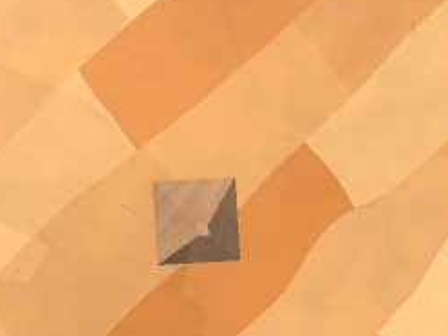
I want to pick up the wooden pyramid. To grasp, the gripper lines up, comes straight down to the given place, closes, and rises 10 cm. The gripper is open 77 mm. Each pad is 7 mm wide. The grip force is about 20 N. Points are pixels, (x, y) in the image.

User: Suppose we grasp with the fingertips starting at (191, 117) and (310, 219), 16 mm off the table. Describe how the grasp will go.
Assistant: The fingers miss it, and close on air.
